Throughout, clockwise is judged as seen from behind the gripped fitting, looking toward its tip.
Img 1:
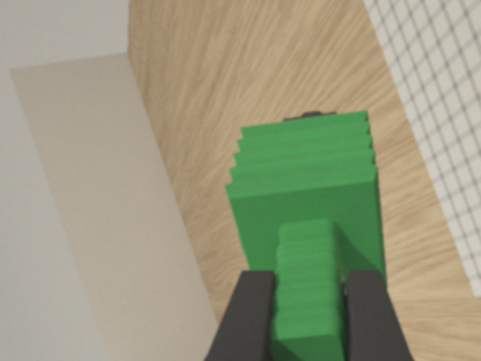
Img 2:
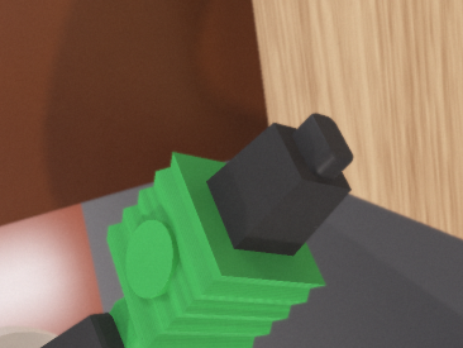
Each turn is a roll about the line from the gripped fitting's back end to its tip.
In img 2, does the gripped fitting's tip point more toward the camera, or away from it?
toward
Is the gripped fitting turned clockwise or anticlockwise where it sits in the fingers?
anticlockwise
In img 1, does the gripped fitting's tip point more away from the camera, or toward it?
away
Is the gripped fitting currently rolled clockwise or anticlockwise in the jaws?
anticlockwise
